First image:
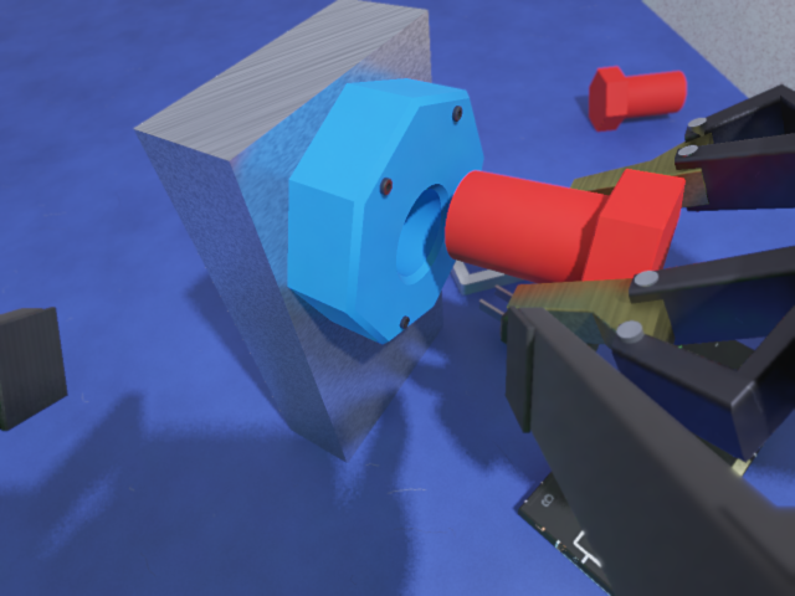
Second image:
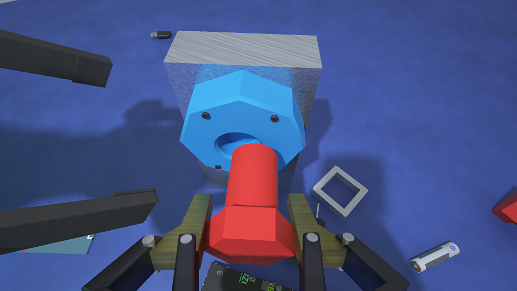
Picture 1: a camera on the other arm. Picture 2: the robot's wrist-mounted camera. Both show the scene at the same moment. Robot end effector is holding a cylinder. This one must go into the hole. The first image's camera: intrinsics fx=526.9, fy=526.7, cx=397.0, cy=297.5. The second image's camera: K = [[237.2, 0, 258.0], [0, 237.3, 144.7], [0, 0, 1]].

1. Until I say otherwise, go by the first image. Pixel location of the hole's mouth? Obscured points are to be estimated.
[424, 235]

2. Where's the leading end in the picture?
[467, 216]

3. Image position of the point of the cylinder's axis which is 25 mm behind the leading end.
[546, 235]

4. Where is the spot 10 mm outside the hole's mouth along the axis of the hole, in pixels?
[453, 245]

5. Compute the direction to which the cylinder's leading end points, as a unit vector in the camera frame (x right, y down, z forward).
[-0.83, -0.29, 0.47]

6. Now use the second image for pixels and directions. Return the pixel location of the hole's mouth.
[238, 148]

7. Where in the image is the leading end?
[254, 158]

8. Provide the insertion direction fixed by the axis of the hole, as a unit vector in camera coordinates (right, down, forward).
[0.04, -0.81, 0.59]

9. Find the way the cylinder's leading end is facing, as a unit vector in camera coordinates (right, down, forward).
[0.04, -0.75, 0.66]

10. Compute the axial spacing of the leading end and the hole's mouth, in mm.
9.1

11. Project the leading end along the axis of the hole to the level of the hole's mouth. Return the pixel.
[255, 146]

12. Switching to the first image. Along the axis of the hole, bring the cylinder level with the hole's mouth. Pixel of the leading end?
[441, 208]

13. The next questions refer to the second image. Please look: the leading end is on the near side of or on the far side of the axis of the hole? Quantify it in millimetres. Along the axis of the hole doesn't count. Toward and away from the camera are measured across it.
3.7 mm to the near side

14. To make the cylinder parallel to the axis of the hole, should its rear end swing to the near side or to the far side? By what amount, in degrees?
5 deg to the far side

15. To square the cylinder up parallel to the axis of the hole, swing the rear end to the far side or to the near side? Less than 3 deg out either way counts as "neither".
Far side
